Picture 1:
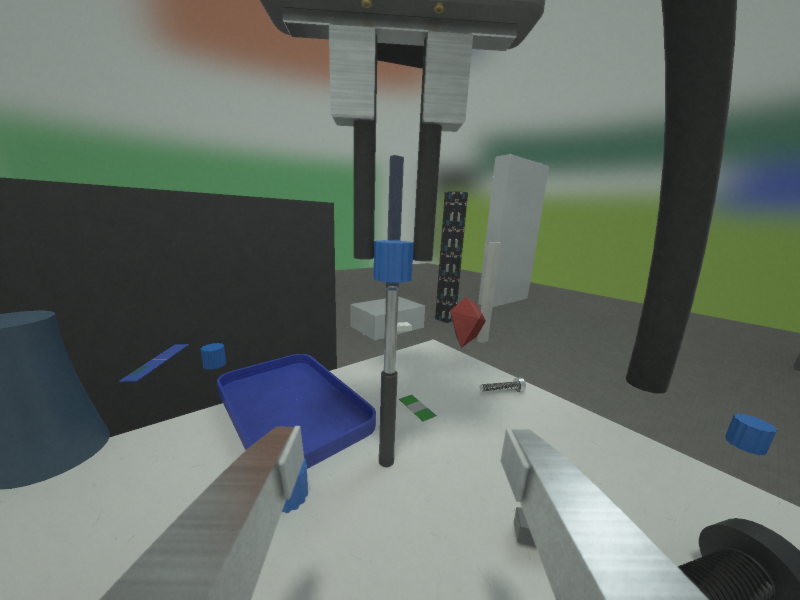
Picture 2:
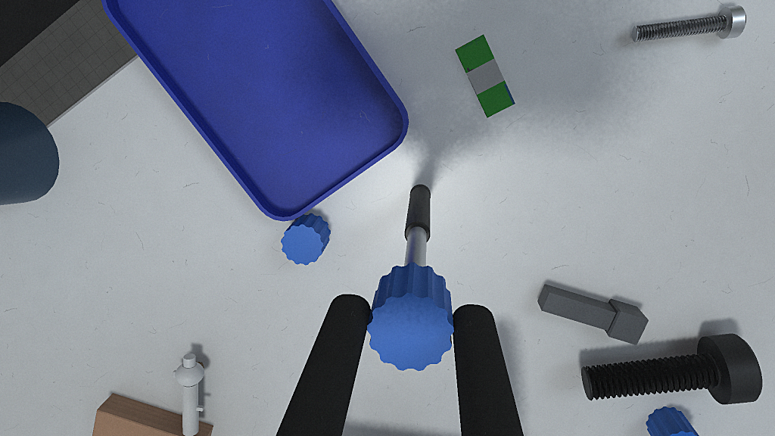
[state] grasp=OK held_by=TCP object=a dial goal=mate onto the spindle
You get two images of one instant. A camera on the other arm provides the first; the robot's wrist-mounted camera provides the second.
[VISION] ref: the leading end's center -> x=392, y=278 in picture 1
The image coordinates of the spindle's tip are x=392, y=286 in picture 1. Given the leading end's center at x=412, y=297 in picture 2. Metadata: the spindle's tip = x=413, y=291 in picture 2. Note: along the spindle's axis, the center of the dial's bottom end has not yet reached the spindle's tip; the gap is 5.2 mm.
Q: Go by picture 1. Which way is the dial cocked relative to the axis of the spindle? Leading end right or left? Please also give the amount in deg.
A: 0.0 deg
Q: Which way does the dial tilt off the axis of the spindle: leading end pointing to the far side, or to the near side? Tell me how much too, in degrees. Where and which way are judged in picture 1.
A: 0.0 deg
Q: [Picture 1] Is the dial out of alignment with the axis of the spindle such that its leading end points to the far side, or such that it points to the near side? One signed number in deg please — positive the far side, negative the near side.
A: 0.0
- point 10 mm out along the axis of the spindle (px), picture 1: x=393, y=271
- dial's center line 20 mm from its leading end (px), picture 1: x=393, y=247
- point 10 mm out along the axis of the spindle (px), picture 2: x=412, y=304
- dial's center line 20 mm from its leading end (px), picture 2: x=410, y=327
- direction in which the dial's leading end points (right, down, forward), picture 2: [0.08, -0.28, 0.96]
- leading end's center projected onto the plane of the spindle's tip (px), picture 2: x=413, y=291
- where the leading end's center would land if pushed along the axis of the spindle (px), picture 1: x=392, y=286
